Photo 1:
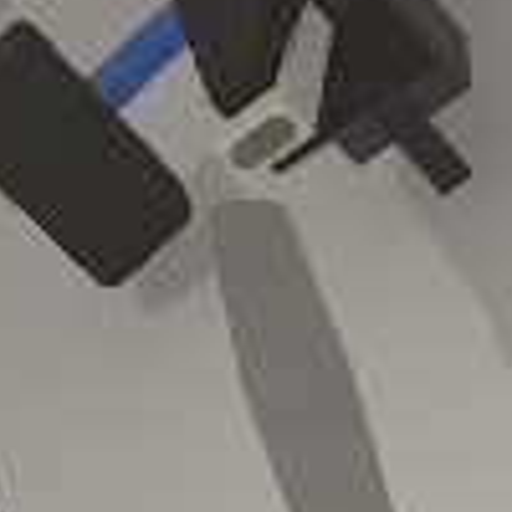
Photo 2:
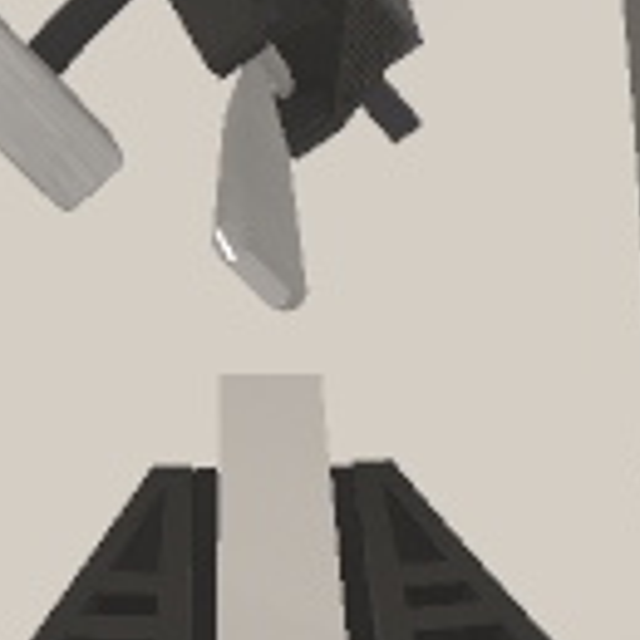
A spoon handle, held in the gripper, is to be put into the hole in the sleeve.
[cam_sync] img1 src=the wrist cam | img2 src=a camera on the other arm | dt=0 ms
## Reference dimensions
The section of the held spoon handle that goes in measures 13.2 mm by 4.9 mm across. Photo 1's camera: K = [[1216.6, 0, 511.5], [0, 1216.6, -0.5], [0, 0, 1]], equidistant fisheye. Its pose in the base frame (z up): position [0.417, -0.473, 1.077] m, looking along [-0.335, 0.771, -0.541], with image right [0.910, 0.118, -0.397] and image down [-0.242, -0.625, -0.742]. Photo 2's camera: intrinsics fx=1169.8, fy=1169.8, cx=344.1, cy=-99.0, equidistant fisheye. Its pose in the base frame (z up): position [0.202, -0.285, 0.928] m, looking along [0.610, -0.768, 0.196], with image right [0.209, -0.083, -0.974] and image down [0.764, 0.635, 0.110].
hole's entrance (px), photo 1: (262, 143)
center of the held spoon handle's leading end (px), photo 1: (245, 208)
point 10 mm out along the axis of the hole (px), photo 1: (256, 169)
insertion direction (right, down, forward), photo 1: [-0.07, -0.34, 0.94]
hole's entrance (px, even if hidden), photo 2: (271, 437)
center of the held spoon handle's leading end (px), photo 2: (260, 279)
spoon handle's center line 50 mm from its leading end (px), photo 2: (257, 157)
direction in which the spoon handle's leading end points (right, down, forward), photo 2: [0.08, 0.05, -1.00]
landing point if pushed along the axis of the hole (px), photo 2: (265, 440)
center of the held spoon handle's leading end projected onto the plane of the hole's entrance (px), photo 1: (261, 140)
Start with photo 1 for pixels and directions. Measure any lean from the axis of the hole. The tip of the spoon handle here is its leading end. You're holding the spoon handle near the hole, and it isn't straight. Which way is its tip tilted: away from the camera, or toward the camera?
away
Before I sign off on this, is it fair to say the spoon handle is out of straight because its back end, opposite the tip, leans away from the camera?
No
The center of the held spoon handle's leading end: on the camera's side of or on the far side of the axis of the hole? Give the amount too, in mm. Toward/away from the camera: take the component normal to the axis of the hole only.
camera's side, 1 mm
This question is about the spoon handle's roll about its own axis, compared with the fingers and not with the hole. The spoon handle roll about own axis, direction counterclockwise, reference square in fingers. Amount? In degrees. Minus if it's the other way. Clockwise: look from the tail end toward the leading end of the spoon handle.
-2
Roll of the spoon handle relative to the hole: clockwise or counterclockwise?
clockwise
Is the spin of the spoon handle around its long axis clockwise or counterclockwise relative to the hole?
clockwise
